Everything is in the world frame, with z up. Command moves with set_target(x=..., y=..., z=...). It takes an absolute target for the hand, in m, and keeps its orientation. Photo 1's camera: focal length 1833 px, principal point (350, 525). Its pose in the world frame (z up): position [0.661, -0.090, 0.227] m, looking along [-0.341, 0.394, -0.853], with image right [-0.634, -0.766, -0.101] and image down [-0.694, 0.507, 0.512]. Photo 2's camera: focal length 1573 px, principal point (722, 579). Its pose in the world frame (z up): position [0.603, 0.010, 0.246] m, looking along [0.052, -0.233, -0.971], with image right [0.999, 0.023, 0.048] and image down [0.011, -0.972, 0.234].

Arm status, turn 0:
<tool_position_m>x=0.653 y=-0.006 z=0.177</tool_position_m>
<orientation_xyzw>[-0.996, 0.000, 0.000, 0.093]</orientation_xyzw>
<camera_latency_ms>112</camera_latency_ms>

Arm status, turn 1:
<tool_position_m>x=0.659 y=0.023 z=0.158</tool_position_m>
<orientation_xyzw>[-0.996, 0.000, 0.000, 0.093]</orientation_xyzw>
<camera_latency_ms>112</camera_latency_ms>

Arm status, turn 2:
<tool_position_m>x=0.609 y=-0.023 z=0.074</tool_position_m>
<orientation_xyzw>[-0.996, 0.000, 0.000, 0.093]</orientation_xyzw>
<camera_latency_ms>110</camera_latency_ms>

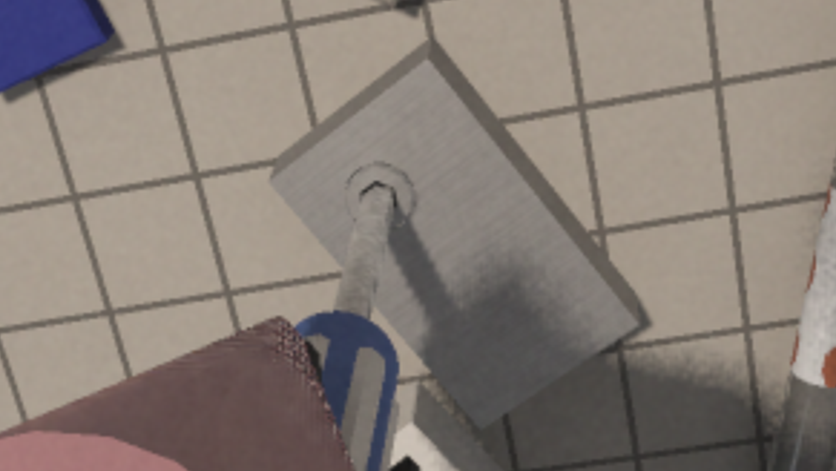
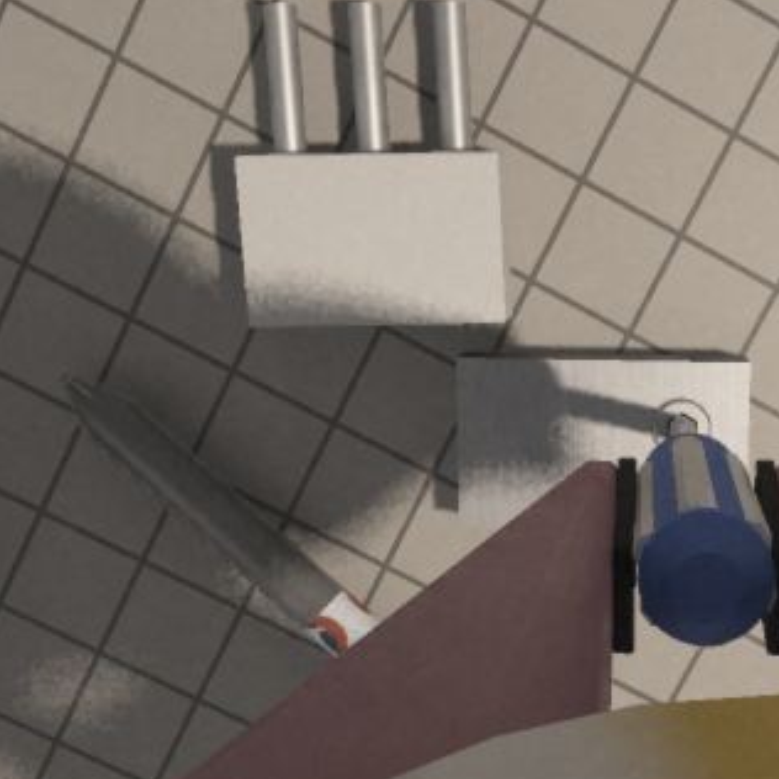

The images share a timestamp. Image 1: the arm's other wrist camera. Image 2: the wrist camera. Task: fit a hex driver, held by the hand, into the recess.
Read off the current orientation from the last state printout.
[-0.996, 0.000, 0.000, 0.093]
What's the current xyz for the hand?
x=0.609 y=-0.023 z=0.074
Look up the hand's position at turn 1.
x=0.659 y=0.023 z=0.158
